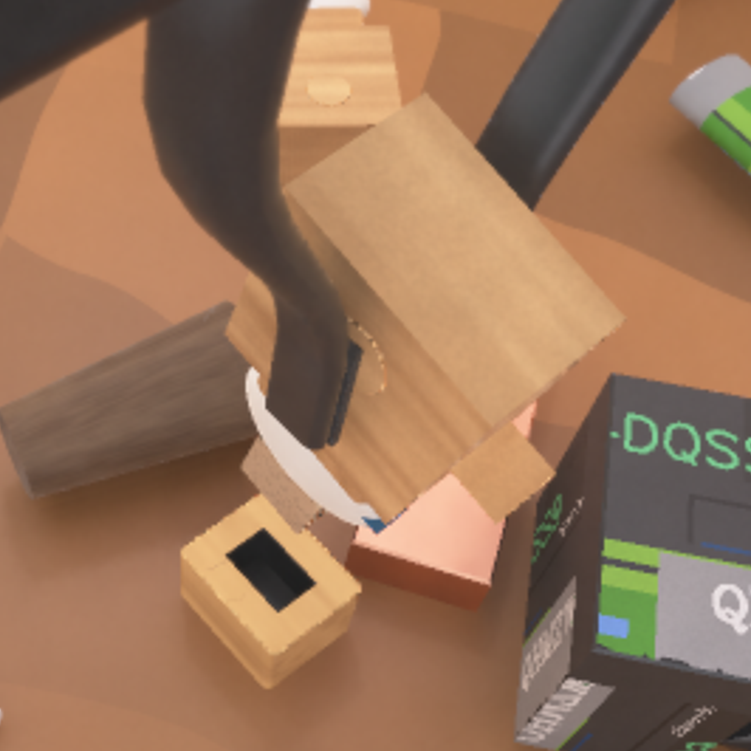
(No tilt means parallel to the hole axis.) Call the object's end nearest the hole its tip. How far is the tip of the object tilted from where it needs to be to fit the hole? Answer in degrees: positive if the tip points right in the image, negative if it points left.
-10°
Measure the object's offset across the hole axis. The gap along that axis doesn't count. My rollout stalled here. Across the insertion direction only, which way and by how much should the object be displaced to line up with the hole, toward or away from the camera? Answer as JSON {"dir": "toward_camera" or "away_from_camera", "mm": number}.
{"dir": "toward_camera", "mm": 2.2}
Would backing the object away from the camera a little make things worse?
Yes
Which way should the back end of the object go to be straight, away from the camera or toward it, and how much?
Away from the camera, 10 degrees.
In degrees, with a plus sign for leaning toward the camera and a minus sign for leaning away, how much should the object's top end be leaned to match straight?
-10°
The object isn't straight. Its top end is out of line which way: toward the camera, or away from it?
toward
